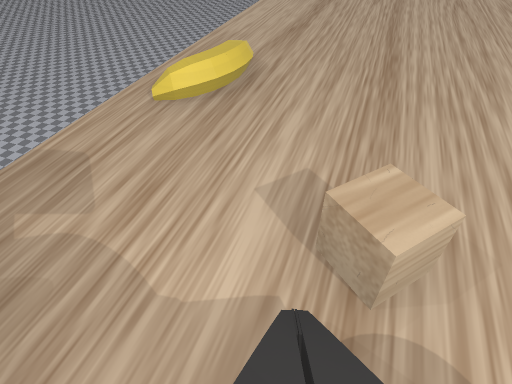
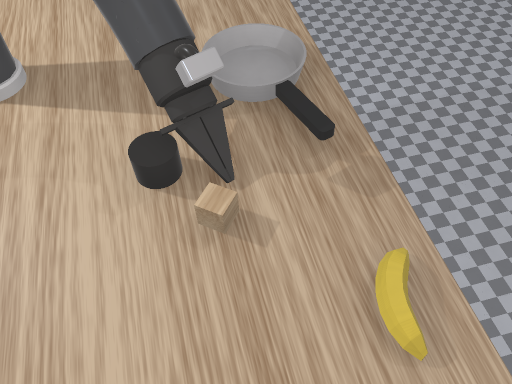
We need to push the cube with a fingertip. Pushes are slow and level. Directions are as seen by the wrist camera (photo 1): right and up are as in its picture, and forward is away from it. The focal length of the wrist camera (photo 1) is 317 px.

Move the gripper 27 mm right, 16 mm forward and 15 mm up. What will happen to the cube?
It slides along with almost no turn.
